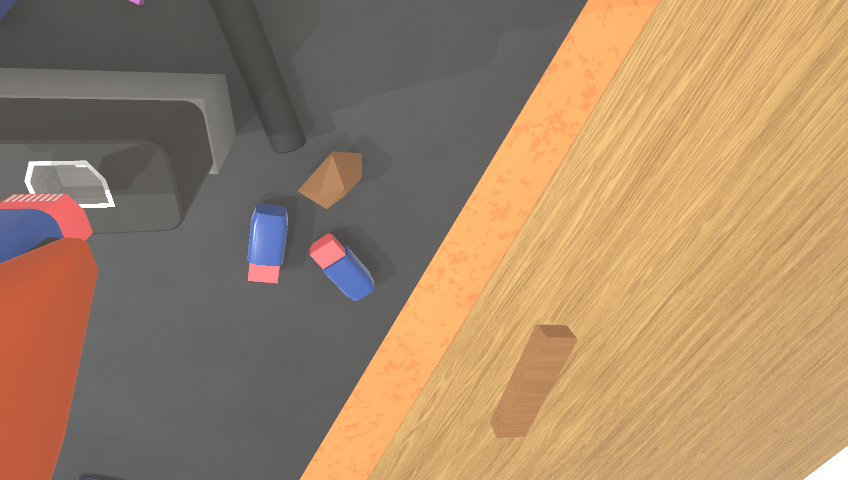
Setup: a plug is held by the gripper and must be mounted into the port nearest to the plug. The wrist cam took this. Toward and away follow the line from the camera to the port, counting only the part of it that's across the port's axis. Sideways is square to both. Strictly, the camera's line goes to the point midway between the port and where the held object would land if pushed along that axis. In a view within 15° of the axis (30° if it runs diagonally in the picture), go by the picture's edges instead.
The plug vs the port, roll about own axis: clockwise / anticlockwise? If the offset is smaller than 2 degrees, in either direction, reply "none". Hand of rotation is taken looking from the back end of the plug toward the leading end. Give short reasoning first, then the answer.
Across its leading end, its midline runs from (40, 193) to (58, 233)
Matched to the port, that would run from (40, 193) to (58, 233)
So it's rolled about 0°
=> none

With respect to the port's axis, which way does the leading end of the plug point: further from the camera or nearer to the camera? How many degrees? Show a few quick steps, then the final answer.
Leading end at (49, 213)
10 mm back along its center line: (22, 236)
If it were straight, that would be at (24, 236)
The difference has a component of 1.1 px further from the camera
At about 4.39 px/mm, that's 1.1 / 4.39 = 0.3 mm
Its back end leans asin(0.3 / 10) = 2° that way, so its leading end points nearer to the camera
=> nearer, 2 degrees

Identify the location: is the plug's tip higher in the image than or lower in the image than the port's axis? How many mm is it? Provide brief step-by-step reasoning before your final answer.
Leading end at (49, 213), port at (67, 185)
Gap along the axis ≈ 10.9 mm
Pushed straight in, it lands at (72, 193)
Its miss has a component of 9.7 px toward the bottom of the picture
Scale that way ≈ 5.1 px/mm
Offset = 9.7 / 5.1 = 1.9 mm
=> lower, 1.9 mm
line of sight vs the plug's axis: 39 degrees
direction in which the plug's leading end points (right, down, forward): [-0.19, -0.52, 0.83]
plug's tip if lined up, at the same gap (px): (44, 204)
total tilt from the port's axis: 2 degrees
